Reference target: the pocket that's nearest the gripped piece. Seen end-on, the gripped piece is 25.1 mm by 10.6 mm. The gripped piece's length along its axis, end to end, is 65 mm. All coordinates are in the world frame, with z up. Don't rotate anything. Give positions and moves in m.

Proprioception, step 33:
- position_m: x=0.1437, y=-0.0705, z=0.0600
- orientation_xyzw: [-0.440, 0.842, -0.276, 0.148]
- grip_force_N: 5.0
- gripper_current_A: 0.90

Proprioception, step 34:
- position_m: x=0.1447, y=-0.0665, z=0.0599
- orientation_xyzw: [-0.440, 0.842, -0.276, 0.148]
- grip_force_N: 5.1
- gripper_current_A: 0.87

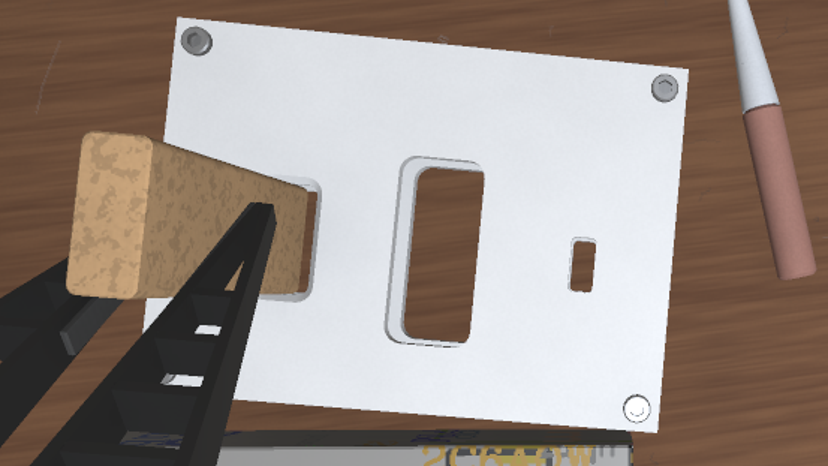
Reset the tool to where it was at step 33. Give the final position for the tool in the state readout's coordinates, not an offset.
x=0.1437, y=-0.0705, z=0.0600
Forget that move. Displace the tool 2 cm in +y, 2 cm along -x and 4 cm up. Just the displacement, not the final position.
x=-0.0200, y=0.0200, z=0.0400
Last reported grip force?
5.1 N
